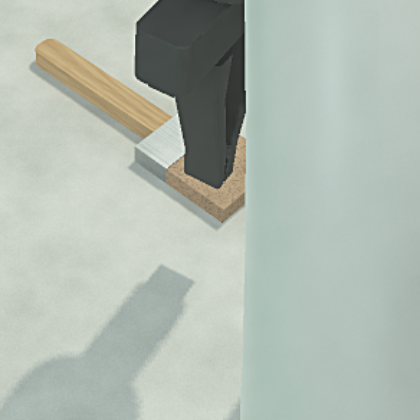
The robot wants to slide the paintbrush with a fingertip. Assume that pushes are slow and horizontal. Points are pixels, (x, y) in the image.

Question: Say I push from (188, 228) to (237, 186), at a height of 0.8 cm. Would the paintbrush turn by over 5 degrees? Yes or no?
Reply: Yes
